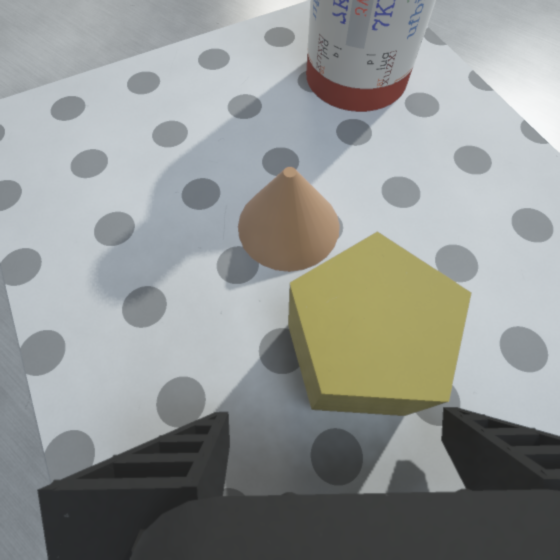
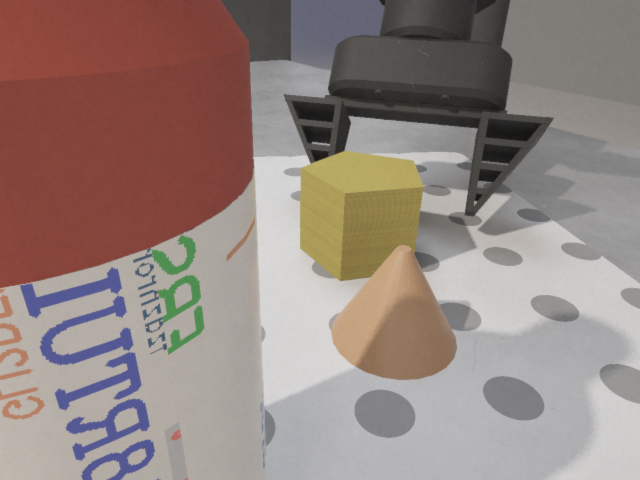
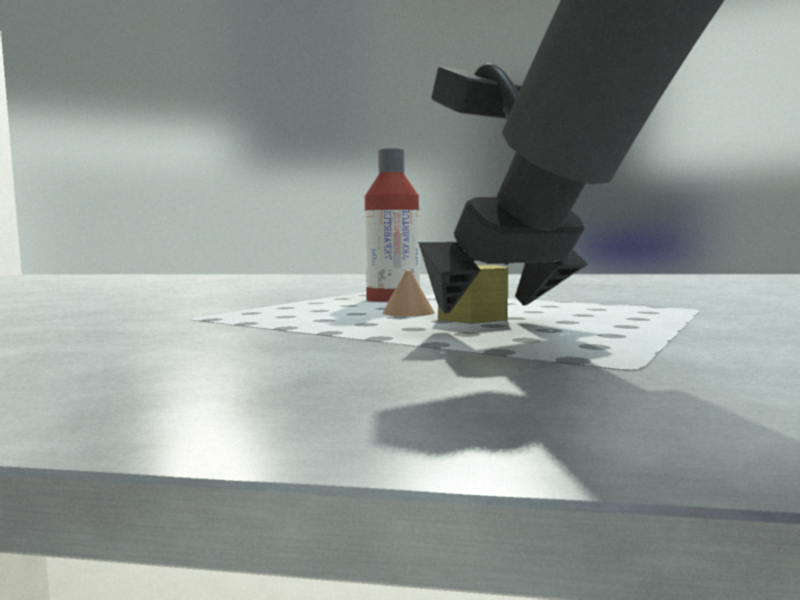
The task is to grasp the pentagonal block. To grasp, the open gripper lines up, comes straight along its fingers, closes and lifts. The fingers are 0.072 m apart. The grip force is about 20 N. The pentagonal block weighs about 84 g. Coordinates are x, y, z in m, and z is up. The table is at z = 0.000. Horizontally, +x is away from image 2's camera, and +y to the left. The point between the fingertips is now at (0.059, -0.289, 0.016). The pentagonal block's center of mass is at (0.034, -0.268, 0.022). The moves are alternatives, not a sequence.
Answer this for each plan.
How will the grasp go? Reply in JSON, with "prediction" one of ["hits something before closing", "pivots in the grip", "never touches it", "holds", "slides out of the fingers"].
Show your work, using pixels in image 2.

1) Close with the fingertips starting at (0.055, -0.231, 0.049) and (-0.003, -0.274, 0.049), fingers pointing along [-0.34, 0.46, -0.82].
Open fingertips: (288, 141) and (389, 186)
Their height above the table: 0.049 m
Way in: clear.
Between the pads: nothing. They close 0.004 m short of it.
Answer: {"prediction": "never touches it"}

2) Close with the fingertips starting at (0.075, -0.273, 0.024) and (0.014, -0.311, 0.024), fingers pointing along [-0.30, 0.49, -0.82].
Open fingertips: (365, 178) and (460, 229)
Their height above the table: 0.024 m
Way in: clear.
The fingers overlap it by 0.016 m from their tips.
They meet a corner or a slope.
That's too steep for friction to hold.
Answer: {"prediction": "slides out of the fingers"}

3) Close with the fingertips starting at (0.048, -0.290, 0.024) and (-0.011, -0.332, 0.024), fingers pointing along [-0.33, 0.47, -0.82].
Open fingertips: (403, 197) and (529, 257)
Their height above the table: 0.024 m
Way in: a finger hits the pentagonal block at (412, 166).
Answer: {"prediction": "hits something before closing"}

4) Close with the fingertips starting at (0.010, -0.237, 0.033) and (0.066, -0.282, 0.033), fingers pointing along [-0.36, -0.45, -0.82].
Open fingertips: (295, 211) and (384, 169)
Their height above the table: 0.033 m
Way in: clear.
The fingers overlap it by 0.017 m from their tips.
Width at the pads: 0.047 m
Once gripped, the pads press on it about 20° from head-on.
Weight: about 84 g
Center of mass: (362, 212)
The pads can hold that.
Answer: {"prediction": "holds"}

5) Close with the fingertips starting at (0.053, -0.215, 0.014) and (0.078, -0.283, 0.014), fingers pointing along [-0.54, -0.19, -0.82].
Open fingertips: (258, 207) and (381, 193)
Their height above the table: 0.014 m
Way in: clear.
Between the pads: nothing. They close 0.002 m to the side of it.
Answer: {"prediction": "never touches it"}
